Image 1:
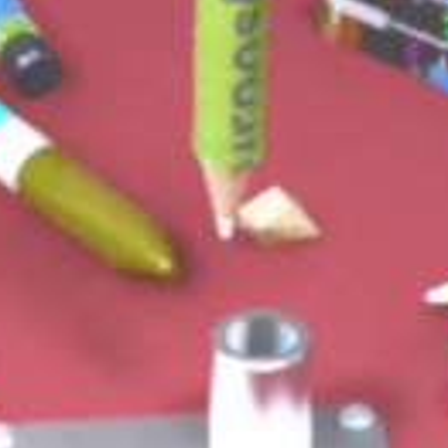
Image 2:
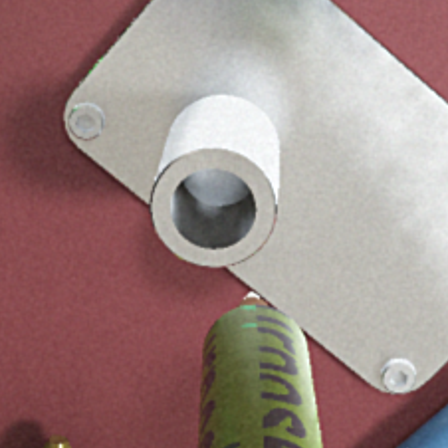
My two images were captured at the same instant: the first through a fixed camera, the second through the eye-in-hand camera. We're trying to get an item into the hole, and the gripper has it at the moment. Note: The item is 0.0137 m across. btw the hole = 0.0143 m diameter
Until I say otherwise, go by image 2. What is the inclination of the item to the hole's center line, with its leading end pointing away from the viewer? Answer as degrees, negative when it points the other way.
4
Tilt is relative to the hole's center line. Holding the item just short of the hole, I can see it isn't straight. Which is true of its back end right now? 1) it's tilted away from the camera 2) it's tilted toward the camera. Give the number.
2
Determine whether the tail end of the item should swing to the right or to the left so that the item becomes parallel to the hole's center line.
left
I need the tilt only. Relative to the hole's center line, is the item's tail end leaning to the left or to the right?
right
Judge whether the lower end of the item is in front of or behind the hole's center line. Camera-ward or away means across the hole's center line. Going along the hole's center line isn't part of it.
behind
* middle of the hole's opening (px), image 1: [261, 337]
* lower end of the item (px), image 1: [225, 235]
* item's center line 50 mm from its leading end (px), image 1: [231, 34]
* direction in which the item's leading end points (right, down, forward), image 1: [-0.07, 0.74, 0.67]
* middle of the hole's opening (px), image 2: [213, 209]
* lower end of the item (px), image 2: [251, 296]
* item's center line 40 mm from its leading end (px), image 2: [257, 409]
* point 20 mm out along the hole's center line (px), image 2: [206, 254]
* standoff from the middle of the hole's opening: 0.0279 m
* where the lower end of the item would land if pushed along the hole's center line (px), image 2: [256, 229]
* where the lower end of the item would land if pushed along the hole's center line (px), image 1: [225, 344]
